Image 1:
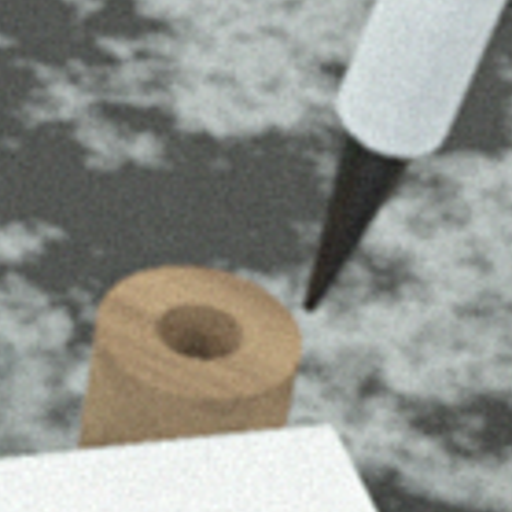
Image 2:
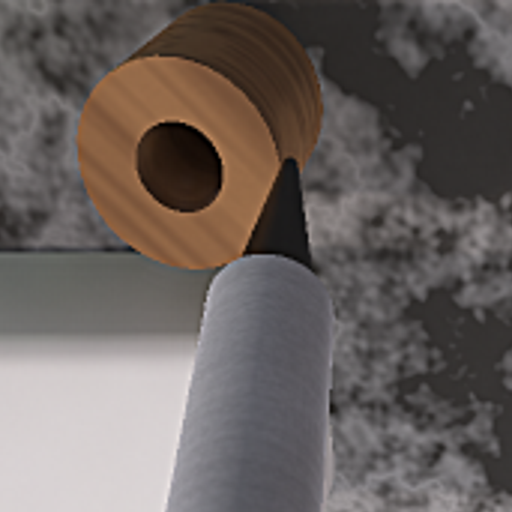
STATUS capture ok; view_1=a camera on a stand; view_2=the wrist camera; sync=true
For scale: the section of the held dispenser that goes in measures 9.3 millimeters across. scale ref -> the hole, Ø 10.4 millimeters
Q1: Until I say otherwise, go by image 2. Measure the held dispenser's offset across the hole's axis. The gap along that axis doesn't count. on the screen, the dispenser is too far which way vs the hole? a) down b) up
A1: b
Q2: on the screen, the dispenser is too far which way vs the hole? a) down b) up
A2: b
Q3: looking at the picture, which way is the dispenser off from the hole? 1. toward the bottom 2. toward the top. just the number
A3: 2
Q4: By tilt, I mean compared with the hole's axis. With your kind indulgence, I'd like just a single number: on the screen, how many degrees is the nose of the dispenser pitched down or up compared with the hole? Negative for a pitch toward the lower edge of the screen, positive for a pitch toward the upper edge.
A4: +9.8°
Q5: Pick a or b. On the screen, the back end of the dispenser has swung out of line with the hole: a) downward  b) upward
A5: a
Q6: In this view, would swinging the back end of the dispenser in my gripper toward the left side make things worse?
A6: No
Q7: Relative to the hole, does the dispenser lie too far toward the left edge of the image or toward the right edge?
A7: It lies too far toward the right edge.
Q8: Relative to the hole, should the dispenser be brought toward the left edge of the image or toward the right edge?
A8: It should be brought toward the left edge.
